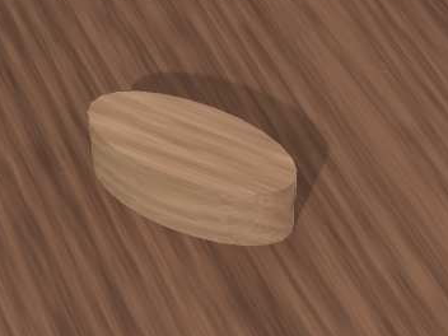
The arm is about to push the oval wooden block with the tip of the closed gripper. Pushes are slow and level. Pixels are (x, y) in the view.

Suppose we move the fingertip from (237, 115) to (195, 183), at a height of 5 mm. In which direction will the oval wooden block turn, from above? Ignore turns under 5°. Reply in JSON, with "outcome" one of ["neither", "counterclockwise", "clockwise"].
{"outcome": "neither"}
